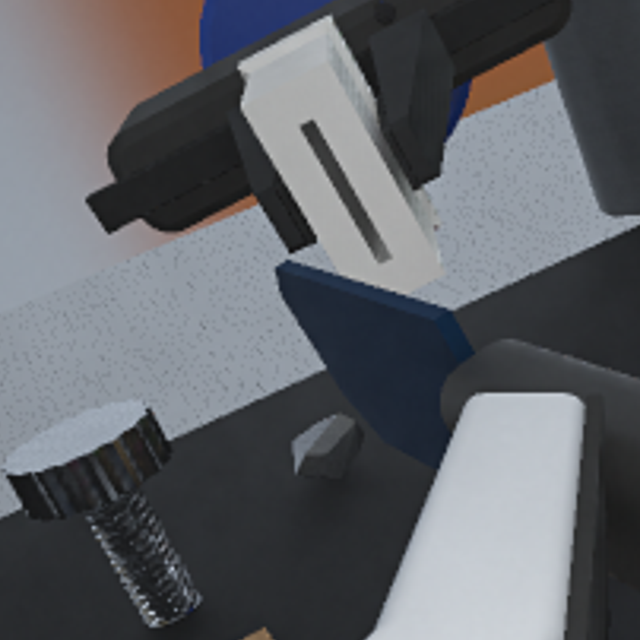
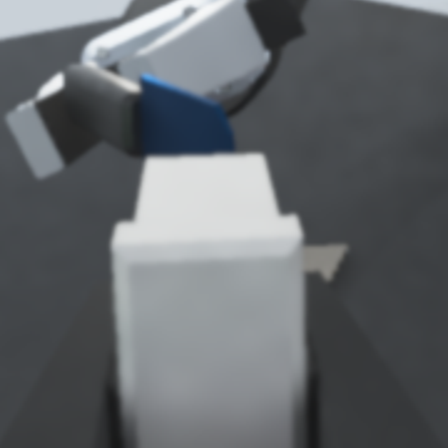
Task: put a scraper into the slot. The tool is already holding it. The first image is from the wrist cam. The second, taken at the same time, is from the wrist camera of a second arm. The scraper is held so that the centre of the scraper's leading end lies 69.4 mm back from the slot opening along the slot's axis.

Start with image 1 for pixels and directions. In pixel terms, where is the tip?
(315, 344)
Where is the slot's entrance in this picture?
(347, 194)
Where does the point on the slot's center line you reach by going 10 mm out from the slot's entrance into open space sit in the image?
(348, 208)
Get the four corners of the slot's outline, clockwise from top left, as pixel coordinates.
(298, 126), (313, 118), (392, 258), (379, 265)
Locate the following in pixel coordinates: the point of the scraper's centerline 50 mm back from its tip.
(485, 418)
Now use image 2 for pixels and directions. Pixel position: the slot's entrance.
(210, 289)
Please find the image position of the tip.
(233, 170)
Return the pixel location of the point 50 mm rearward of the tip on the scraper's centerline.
(151, 128)
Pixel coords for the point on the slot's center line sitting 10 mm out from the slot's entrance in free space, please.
(209, 266)
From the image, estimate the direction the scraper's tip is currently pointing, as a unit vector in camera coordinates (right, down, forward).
[0.47, 0.19, -0.86]
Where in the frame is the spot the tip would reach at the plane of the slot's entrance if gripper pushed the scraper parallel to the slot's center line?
(249, 287)
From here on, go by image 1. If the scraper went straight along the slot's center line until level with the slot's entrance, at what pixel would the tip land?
(317, 209)
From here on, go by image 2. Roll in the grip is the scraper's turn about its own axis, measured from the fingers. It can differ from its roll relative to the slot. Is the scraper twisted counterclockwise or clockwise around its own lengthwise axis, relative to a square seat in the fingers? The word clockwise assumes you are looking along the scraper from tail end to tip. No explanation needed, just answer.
counterclockwise
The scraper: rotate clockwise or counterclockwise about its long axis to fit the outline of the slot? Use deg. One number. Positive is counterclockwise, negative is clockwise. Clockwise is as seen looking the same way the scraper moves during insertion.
0
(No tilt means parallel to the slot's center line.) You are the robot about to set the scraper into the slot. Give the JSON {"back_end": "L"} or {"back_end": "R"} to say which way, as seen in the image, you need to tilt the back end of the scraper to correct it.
{"back_end": "R"}
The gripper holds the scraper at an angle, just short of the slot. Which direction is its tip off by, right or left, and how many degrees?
Right, 21 degrees
